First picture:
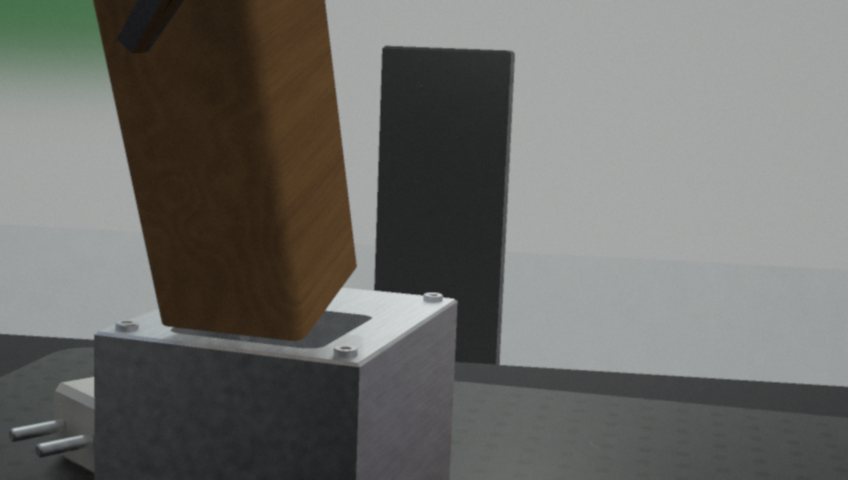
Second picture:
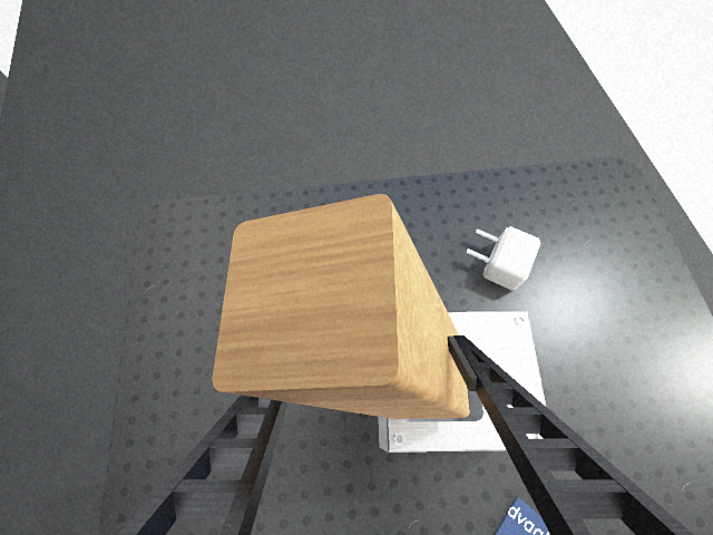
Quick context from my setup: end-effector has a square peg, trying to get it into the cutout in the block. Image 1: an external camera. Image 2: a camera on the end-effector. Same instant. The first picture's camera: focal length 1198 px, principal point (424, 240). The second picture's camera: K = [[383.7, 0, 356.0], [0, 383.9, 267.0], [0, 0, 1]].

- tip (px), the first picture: (262, 292)
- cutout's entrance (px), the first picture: (275, 323)
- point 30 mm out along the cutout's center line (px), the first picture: (277, 204)
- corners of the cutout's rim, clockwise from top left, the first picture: (163, 331), (238, 301), (377, 316), (318, 350)
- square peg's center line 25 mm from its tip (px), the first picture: (246, 200)
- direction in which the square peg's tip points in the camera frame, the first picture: [0.08, 0.88, 0.47]
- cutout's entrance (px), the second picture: (438, 378)
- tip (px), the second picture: (425, 376)
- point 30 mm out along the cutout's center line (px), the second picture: (452, 369)
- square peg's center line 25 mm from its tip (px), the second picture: (414, 368)
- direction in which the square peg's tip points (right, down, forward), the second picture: [0.34, 0.38, 0.86]
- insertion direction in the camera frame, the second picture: [0.00, 0.40, 0.92]
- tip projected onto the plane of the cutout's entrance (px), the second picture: (422, 379)
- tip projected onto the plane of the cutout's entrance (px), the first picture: (261, 330)

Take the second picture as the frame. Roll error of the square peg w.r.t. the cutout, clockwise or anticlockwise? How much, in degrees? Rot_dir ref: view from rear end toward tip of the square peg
1 degree clockwise

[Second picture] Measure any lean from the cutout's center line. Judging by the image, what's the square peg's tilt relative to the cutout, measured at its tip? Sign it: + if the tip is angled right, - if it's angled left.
20°

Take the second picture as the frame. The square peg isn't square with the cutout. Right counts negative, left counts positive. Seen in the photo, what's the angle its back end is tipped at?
20°

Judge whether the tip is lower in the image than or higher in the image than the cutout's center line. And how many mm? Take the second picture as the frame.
0.3 mm lower

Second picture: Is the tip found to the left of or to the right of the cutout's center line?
left

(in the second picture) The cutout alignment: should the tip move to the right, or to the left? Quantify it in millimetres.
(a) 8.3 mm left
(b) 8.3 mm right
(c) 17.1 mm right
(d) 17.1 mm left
b

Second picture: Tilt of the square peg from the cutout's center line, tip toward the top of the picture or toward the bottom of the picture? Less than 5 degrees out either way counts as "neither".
neither

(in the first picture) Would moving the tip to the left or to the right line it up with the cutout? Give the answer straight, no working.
right

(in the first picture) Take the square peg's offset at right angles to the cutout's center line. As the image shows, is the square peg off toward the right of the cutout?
No
